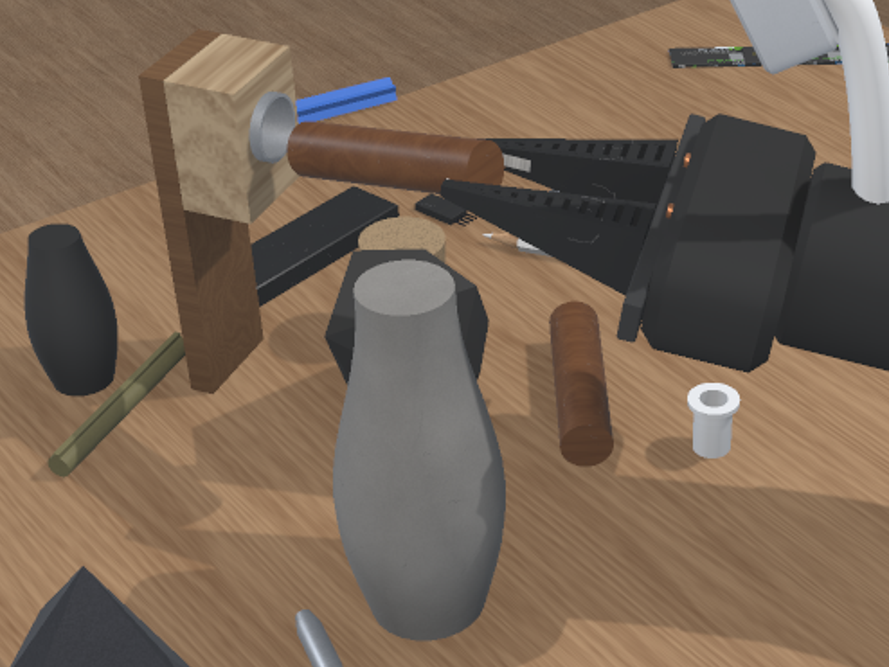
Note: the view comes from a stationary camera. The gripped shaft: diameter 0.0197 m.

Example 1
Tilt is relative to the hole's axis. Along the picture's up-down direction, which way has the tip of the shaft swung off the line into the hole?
Downward
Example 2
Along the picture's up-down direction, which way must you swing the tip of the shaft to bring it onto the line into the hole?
Upward
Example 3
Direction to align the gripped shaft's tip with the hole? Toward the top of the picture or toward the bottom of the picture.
Up
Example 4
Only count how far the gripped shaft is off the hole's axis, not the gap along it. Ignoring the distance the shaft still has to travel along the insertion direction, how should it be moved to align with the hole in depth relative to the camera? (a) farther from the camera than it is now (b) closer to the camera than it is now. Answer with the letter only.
b
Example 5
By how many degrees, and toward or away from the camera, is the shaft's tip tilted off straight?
17.2 degrees, away from the camera.
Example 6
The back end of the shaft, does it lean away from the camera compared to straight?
No
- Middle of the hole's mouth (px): (277, 128)
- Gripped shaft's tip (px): (307, 149)
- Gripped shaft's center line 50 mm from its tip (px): (416, 161)
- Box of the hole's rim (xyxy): [261, 97, 293, 159]
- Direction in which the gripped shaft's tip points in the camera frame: [-0.86, -0.15, 0.50]
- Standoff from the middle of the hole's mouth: 11.0 mm
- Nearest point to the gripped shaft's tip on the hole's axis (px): (306, 134)
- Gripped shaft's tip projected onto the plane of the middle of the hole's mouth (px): (278, 143)
